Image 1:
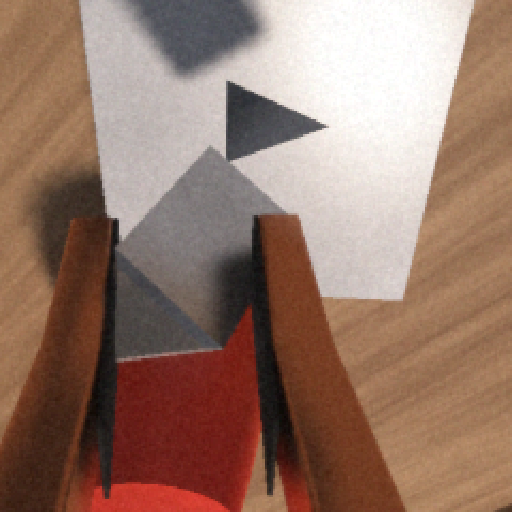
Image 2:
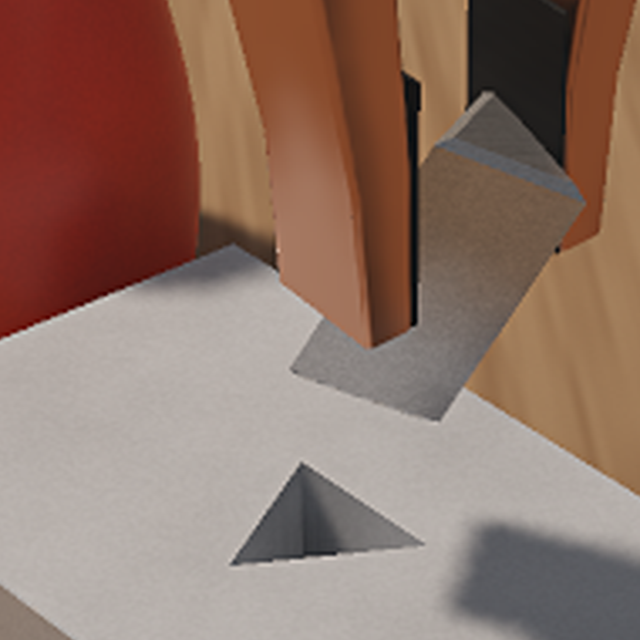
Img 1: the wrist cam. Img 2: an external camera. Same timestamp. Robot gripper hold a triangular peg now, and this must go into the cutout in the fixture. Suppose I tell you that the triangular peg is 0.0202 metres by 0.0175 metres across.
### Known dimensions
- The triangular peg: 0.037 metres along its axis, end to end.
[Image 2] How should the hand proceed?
Swing the triangular peg's back end 29° left and 3° away from the camera, pivoting on its tip. Shift the triangular peg 4 mm left and 1 mm toward the camera. Then slide it straight in.
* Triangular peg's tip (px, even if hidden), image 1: (238, 200)
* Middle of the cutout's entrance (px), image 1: (260, 124)
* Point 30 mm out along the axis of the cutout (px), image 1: (261, 253)
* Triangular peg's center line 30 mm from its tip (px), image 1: (165, 297)
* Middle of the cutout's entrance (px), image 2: (319, 523)
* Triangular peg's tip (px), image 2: (353, 373)
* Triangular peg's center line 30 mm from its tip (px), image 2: (478, 182)
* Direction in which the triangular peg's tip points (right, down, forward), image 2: [-0.50, 0.76, 0.41]
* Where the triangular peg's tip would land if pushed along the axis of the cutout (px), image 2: (354, 516)
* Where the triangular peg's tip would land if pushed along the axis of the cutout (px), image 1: (239, 118)
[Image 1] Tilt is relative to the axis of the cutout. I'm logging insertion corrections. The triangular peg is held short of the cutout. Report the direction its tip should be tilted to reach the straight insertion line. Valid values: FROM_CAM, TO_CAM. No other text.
TO_CAM
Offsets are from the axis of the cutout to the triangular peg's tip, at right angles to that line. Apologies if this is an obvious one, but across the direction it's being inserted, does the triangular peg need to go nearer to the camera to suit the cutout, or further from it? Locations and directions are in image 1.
further
